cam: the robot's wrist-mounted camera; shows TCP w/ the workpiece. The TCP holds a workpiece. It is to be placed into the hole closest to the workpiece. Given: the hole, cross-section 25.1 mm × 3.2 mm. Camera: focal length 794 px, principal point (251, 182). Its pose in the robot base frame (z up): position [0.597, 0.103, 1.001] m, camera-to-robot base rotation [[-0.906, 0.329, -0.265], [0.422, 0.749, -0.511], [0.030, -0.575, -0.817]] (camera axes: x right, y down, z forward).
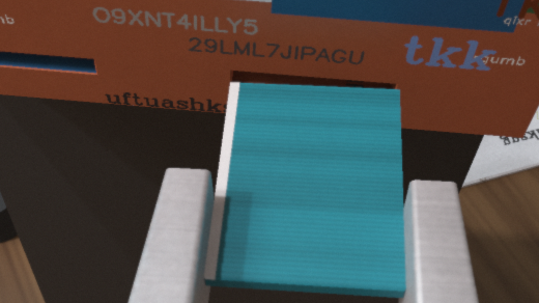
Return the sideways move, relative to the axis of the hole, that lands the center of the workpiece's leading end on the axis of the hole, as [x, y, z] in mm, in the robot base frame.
[-0.1, 0.0, -5.6]
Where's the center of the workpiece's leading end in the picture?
(314, 89)
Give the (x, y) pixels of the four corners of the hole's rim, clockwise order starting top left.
(231, 71), (396, 84), (392, 98), (231, 85)
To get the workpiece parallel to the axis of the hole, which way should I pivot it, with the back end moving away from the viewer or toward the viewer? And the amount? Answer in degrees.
0°
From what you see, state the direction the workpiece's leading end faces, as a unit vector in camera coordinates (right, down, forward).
[0.08, -0.81, 0.58]
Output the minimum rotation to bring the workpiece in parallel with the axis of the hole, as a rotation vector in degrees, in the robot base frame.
[0, 0, 0]
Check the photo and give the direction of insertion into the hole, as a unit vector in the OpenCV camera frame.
[0.08, -0.81, 0.58]
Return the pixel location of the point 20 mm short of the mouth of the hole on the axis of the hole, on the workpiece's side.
(307, 192)
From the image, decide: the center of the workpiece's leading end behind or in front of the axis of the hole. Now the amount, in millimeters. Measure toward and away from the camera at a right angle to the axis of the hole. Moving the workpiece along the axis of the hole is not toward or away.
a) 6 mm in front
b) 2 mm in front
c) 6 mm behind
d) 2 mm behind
a
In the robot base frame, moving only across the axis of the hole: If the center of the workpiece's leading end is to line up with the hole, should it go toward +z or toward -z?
-z
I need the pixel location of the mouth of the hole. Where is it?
(312, 84)
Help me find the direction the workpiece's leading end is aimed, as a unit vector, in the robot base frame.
[-0.50, -0.87, -0.01]
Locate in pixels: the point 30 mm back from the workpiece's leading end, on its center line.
(304, 273)
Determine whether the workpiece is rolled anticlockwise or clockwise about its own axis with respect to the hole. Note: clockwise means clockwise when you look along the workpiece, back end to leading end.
Anticlockwise
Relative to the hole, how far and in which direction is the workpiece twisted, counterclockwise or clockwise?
It's twisted 3° counterclockwise.
